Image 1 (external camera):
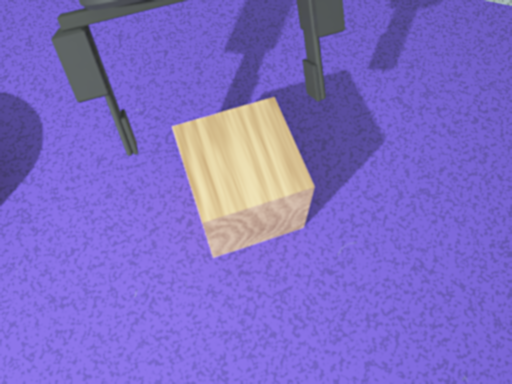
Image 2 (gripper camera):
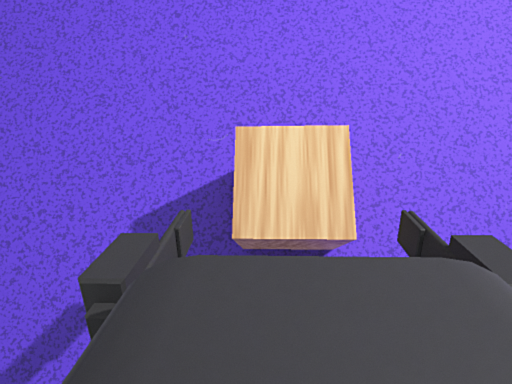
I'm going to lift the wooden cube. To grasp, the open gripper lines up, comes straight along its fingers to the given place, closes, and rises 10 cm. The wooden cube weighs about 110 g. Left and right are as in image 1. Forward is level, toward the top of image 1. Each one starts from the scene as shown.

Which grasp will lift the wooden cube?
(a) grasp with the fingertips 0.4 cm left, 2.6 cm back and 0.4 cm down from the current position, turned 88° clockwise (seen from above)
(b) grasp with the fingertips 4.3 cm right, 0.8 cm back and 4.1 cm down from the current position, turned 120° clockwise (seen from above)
(a)
